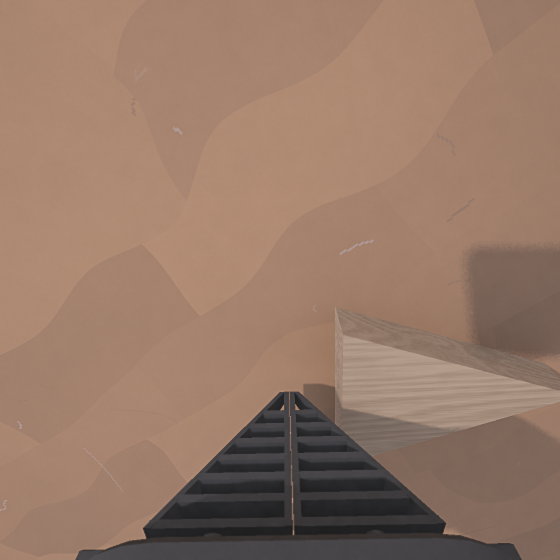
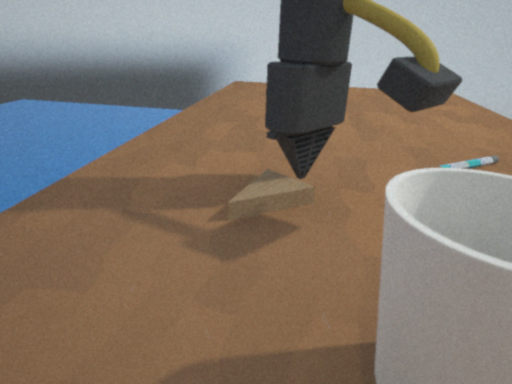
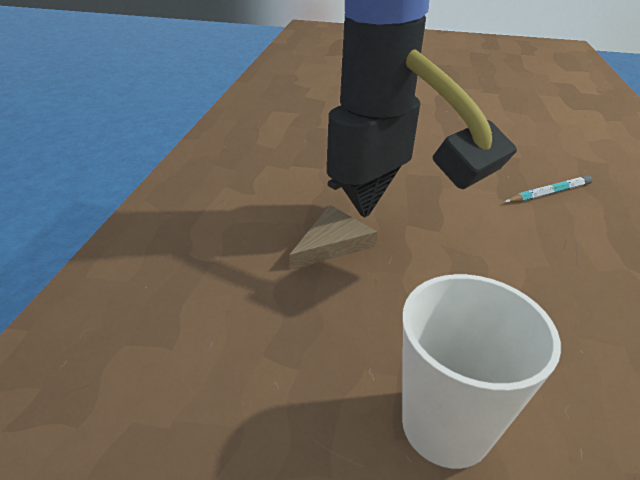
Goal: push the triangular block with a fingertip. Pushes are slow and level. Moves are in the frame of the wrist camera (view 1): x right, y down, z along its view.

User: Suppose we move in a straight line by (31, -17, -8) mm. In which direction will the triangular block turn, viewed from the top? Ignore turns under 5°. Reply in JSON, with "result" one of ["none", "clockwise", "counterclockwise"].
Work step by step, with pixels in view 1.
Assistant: The push goes from (289, 397) to (376, 358).
In view 1, it goes mostly right.
The center of mass is at (411, 385). Projected to the push's height, it's at (414, 391).
The push's line passes above the center of mass.
Pushing right, above the center of mass, turns it clockwise.
Answer: {"result": "clockwise"}
